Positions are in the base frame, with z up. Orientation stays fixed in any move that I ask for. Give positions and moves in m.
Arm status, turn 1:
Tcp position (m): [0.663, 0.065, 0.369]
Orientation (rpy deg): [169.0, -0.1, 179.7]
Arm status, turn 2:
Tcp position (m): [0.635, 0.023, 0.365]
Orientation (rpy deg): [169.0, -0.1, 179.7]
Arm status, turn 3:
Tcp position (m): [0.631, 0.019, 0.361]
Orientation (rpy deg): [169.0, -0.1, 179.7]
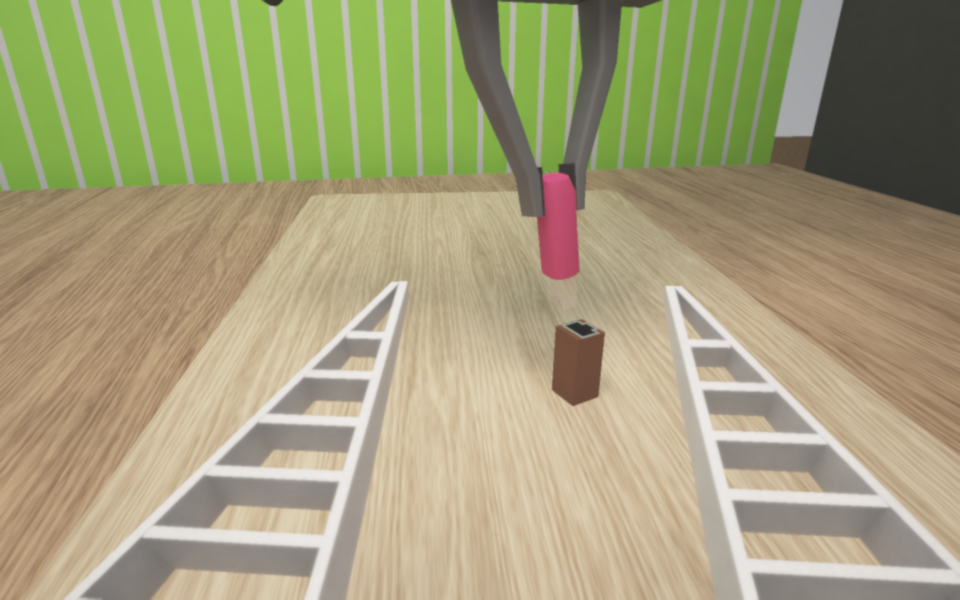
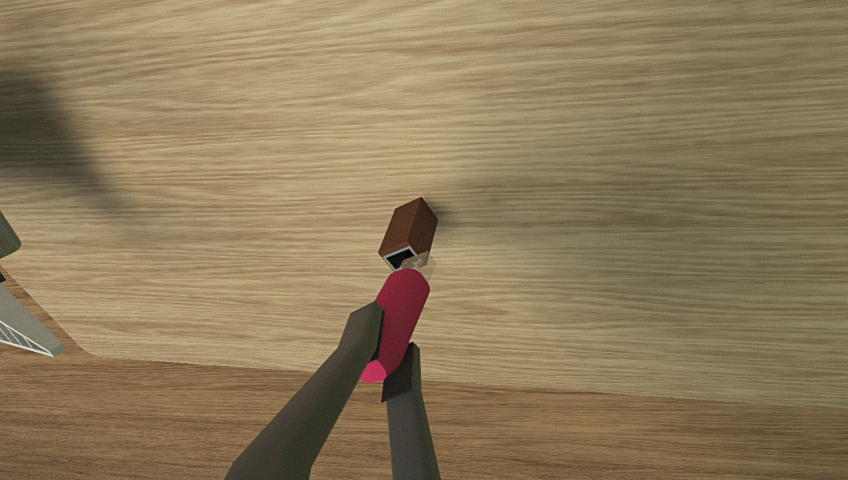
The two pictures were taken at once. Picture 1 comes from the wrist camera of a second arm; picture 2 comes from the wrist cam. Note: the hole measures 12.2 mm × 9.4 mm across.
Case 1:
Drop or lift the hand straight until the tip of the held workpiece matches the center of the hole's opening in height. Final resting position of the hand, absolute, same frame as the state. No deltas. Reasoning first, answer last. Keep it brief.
Now at [0.631, 0.019, 0.361]
Move by [0.000, 0.000, -0.008]
x: 0.631 + 0.000 = 0.631
y: 0.019 + 0.000 = 0.019
z: 0.361 - 0.008 = 0.353
=> [0.631, 0.019, 0.353]

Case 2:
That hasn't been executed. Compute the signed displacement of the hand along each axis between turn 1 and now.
[-0.032, -0.046, -0.008]

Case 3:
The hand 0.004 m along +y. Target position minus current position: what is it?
[0.000, 0.004, 0.000]
